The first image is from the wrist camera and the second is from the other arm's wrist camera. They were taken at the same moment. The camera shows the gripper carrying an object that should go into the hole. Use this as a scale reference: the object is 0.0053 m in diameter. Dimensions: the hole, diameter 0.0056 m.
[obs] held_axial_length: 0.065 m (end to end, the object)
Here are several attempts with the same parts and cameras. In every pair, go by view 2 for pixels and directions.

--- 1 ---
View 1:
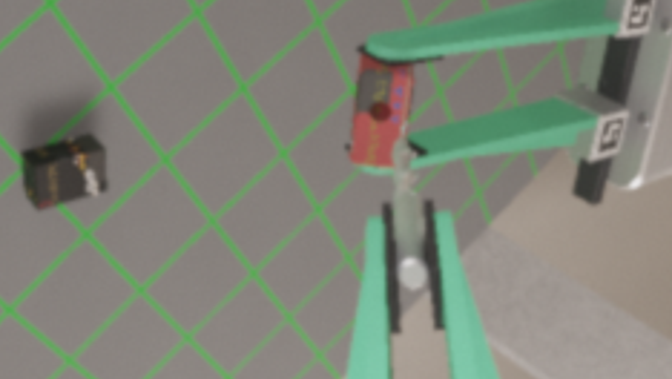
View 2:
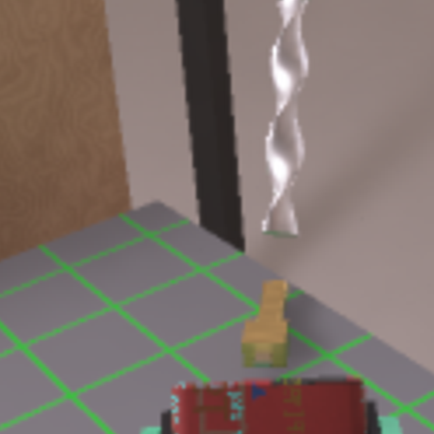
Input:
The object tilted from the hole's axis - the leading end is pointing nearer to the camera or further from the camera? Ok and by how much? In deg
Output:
nearer, 1 deg

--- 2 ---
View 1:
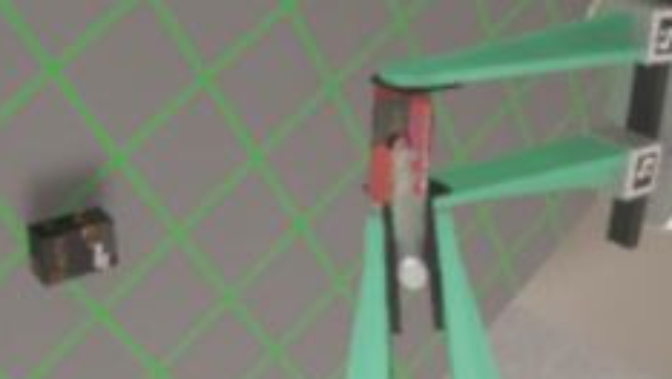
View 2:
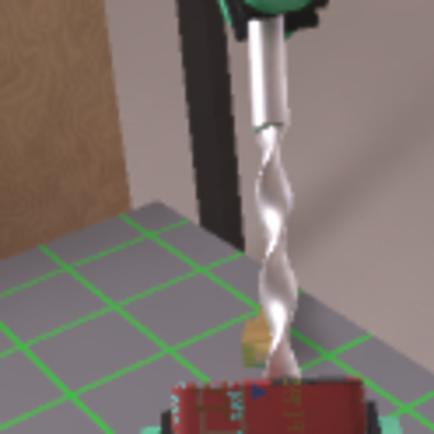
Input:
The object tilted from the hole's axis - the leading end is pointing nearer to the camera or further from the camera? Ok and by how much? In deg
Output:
0 deg

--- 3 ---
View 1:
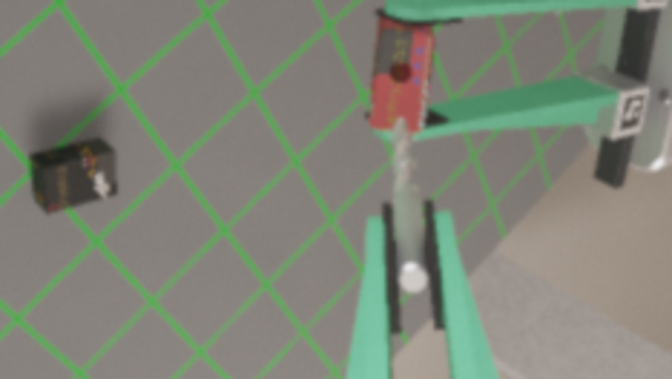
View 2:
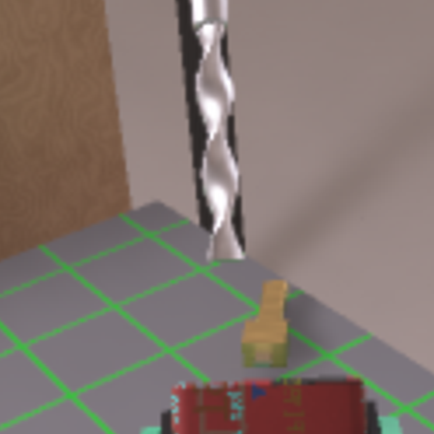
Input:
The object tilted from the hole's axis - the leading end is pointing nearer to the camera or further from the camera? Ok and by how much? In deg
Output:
0 deg
